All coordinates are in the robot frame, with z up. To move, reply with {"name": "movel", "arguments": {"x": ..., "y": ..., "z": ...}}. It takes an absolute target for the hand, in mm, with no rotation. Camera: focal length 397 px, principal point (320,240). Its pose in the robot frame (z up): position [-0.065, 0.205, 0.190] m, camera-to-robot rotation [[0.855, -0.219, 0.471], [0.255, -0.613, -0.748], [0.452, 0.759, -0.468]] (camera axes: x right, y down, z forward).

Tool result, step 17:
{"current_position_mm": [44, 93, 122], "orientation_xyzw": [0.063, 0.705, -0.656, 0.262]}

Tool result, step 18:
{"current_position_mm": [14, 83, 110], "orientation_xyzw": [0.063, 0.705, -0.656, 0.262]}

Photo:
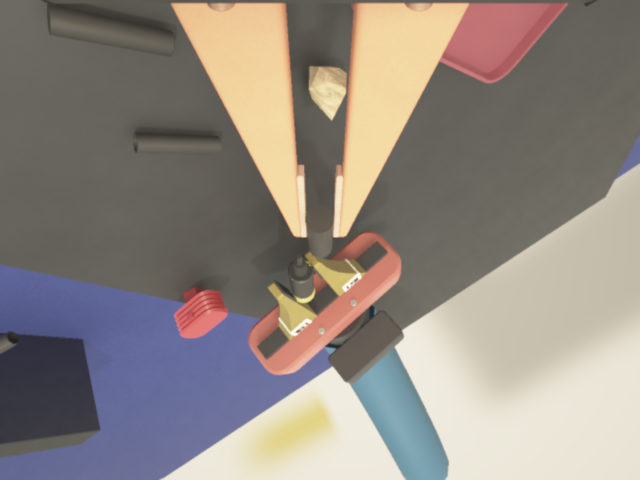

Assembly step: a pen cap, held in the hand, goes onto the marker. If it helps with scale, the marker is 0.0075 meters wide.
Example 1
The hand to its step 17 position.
{"name": "movel", "arguments": {"x": 44, "y": 93, "z": 122}}
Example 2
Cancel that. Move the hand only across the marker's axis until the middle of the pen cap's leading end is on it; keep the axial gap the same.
{"name": "movel", "arguments": {"x": 4, "y": 80, "z": 106}}
